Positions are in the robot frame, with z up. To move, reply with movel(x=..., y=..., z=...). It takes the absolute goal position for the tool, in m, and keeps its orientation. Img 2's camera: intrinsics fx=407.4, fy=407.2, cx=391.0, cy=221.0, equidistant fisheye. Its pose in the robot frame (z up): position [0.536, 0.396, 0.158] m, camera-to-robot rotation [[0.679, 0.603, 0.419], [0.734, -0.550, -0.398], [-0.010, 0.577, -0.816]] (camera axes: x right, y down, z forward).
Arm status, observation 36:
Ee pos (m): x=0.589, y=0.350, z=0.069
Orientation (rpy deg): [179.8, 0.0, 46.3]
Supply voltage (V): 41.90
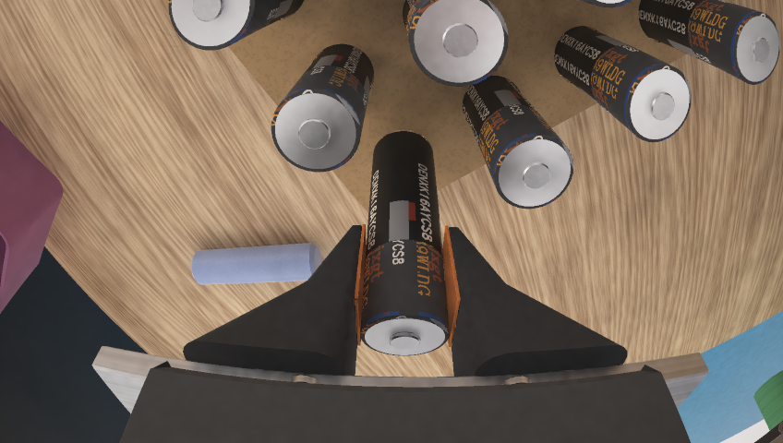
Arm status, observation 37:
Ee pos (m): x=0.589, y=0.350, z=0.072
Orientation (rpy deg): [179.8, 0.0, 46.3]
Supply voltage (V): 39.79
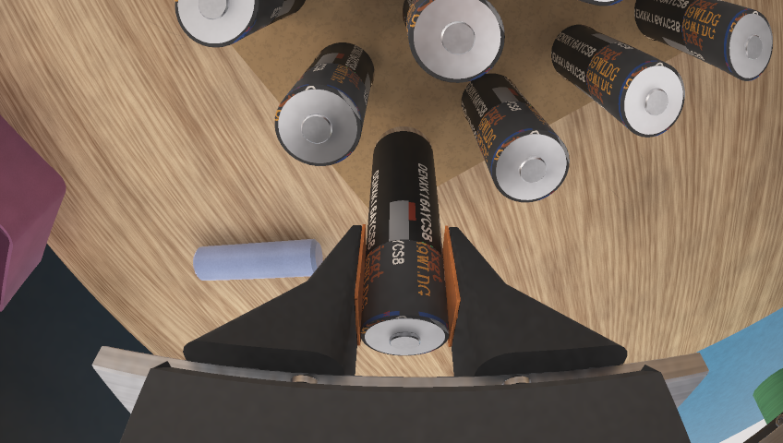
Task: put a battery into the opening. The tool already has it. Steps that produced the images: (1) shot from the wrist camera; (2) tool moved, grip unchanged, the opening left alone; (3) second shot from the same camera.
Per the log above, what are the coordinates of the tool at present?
x=0.589, y=0.350, z=0.072

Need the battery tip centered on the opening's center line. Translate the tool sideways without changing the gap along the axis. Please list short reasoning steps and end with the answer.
Now at x=0.589, y=0.350, z=0.072
Move by x=0.003, y=-0.003, z=0.000
x: 0.589 + 0.003 = 0.592
y: 0.350 - 0.003 = 0.347
z: 0.072 + 0.000 = 0.072
Final answer: movel(x=0.592, y=0.347, z=0.072)

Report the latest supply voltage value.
39.79 V
